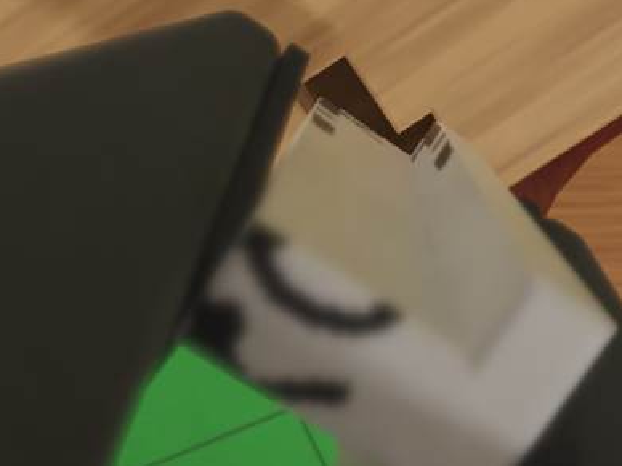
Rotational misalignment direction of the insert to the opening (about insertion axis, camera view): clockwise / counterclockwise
counterclockwise
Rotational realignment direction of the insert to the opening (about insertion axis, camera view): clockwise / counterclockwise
clockwise
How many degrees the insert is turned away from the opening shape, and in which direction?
22° counterclockwise
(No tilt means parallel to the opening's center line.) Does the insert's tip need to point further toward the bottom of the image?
No
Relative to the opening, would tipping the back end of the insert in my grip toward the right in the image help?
Yes
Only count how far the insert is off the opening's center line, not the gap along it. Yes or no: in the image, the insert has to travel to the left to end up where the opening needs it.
Yes
